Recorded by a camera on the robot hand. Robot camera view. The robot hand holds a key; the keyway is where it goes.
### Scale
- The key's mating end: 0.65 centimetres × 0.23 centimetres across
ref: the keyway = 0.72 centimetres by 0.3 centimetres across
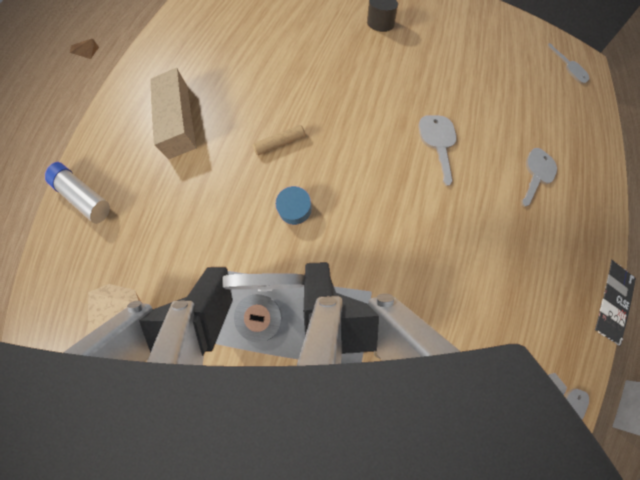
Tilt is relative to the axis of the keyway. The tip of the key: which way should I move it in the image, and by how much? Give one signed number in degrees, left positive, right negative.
-11°

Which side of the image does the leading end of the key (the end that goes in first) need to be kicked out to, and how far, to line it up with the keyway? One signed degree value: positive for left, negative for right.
-11°

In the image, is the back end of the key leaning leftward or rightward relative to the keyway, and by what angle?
Rightward, 11°

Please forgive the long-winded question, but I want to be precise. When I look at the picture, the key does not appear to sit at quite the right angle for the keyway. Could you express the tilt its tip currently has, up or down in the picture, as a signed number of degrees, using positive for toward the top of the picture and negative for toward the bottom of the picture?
+2°

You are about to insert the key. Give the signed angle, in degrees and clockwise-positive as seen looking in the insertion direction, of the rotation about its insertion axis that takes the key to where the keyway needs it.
+11°

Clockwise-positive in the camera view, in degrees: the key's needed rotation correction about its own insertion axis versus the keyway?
11°

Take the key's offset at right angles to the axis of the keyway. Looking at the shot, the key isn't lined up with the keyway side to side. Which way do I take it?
Left

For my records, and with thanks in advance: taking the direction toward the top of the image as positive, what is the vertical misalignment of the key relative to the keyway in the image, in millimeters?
+13.5 mm
